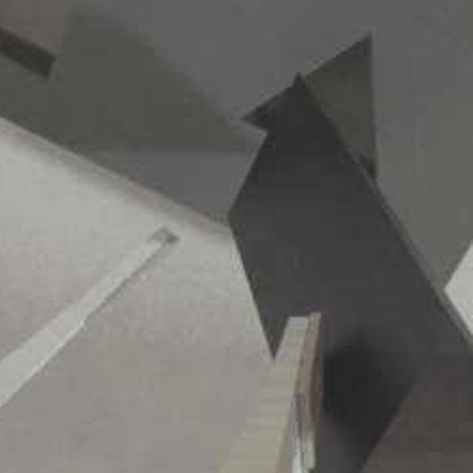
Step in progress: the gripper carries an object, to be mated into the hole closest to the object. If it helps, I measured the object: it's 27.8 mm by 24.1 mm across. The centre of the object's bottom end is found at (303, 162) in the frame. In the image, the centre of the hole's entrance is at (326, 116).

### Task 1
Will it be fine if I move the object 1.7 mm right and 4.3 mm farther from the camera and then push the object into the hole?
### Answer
Not yet. That move goes the wrong way. Swing the object's back end 17° left, pivoting on its leading end. Roll it 29° clockwise, as seen from its back end. Shift the object 1.7 mm right and 4.3 mm closer to the camera. Then slide it straight in.
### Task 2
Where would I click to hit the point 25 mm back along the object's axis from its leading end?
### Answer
(336, 226)
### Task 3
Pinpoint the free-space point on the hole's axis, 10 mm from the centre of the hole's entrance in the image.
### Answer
(323, 131)
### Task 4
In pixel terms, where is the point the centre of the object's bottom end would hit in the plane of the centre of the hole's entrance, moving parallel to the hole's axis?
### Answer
(311, 136)
